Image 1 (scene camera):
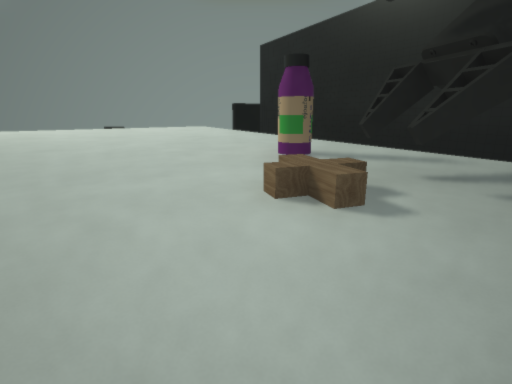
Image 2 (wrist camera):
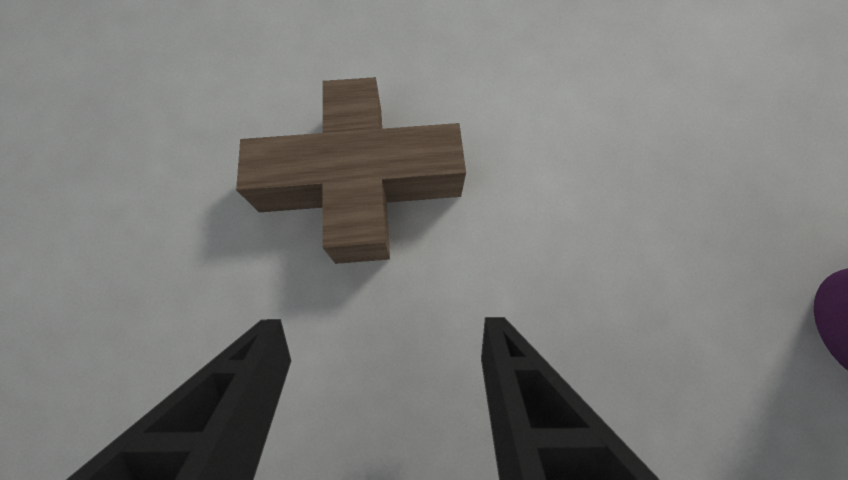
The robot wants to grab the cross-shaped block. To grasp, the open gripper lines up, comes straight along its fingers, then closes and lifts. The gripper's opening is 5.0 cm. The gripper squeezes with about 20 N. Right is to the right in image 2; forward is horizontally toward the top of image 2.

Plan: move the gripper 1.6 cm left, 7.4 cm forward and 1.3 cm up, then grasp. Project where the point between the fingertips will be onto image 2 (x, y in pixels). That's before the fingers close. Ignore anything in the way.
(333, 68)

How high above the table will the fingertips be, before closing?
4.9 cm

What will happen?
The fingers miss it, and close on air.
